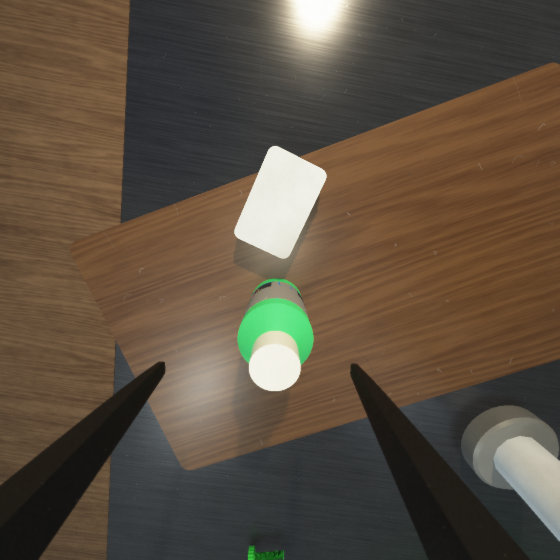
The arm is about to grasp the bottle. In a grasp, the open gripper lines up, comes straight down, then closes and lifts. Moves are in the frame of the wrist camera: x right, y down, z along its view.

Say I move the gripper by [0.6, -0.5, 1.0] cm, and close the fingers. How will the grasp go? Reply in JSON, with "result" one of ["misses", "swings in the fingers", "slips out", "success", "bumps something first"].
{"result": "success"}

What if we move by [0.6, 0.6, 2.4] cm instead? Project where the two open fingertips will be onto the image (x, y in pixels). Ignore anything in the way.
[192, 364] and [350, 365]

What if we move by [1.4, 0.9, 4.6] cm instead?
[213, 357] and [352, 359]

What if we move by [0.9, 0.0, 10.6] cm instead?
[224, 329] and [329, 330]

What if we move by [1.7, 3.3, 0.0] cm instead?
[197, 428] and [382, 429]

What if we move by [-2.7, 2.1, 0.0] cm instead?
[115, 404] and [301, 406]

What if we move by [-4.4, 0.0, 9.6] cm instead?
[163, 331] and [273, 332]

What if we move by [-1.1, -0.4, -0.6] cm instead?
[138, 363] and [332, 365]
